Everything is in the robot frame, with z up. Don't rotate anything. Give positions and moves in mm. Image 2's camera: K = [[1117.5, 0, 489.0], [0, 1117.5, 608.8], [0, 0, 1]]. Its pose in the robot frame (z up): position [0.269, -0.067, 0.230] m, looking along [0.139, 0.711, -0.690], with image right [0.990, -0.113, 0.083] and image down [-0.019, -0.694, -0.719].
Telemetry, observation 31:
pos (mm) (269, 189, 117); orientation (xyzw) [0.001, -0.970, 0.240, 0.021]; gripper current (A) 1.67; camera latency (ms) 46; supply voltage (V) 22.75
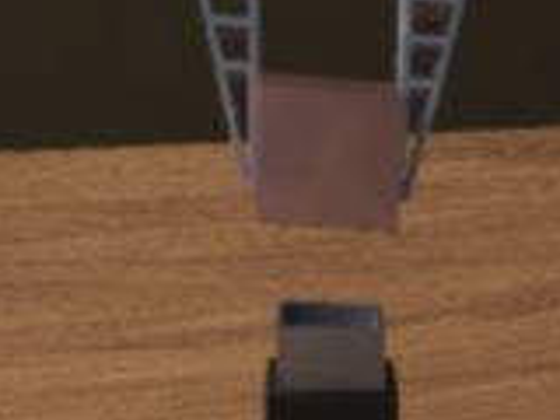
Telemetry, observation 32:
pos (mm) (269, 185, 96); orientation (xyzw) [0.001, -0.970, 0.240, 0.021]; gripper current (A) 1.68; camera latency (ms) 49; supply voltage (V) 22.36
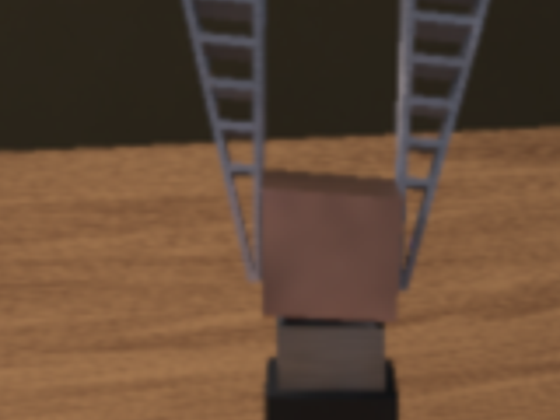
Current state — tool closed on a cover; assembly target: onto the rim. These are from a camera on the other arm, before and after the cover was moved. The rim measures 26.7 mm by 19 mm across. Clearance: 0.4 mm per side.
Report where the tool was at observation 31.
(269, 189, 117)
